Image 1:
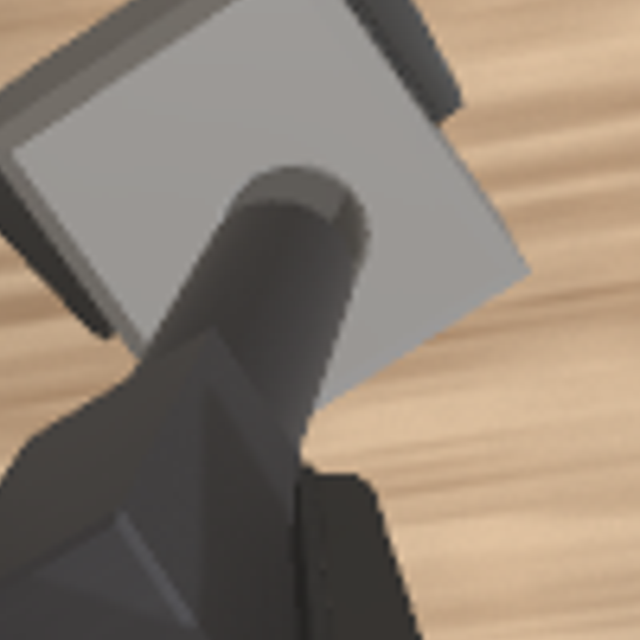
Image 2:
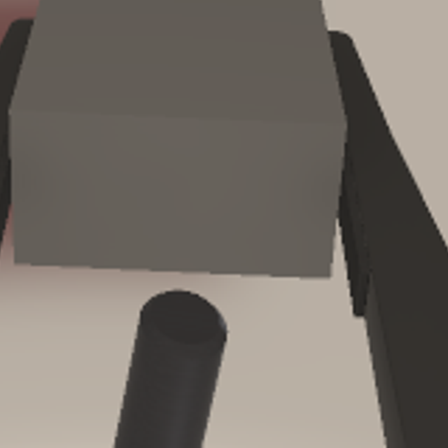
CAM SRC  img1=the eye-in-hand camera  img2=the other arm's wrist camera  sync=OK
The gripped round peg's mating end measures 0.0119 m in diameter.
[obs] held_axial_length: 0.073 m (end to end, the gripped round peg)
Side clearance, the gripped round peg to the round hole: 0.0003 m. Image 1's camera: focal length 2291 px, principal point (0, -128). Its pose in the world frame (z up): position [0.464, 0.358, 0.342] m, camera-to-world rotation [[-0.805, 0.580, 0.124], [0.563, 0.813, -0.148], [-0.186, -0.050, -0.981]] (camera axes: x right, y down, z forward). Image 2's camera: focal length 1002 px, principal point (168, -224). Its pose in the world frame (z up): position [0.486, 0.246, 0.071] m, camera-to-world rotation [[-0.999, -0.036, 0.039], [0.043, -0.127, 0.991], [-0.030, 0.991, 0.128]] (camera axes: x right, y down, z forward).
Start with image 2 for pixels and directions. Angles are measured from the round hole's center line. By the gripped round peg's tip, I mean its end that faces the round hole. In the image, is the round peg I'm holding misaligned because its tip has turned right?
Yes
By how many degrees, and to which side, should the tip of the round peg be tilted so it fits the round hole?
8° to the left
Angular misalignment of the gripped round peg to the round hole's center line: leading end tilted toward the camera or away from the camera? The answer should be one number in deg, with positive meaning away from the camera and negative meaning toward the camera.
6
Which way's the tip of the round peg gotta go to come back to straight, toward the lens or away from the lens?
Toward
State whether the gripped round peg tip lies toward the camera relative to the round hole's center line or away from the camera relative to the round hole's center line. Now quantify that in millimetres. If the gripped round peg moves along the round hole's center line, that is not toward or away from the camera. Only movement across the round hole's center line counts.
toward, 5 mm
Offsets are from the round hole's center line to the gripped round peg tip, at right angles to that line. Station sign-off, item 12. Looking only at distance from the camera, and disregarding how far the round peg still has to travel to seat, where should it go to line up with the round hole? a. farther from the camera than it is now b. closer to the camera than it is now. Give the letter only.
a
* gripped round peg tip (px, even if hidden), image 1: (280, 269)
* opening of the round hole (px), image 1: (292, 236)
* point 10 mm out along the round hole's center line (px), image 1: (299, 269)
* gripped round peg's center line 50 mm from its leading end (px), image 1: (168, 514)
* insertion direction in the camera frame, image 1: [0.07, -0.13, 0.99]
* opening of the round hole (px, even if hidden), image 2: (188, 145)
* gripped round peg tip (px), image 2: (185, 316)
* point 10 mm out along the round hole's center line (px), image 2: (185, 207)
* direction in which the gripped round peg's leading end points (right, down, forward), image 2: [0.17, -0.96, -0.23]
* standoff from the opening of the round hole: 24 mm
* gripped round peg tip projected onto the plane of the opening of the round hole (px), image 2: (191, 171)
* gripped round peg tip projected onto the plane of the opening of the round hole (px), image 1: (266, 190)
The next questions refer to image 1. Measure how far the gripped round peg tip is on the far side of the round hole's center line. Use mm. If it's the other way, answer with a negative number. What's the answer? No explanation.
-5
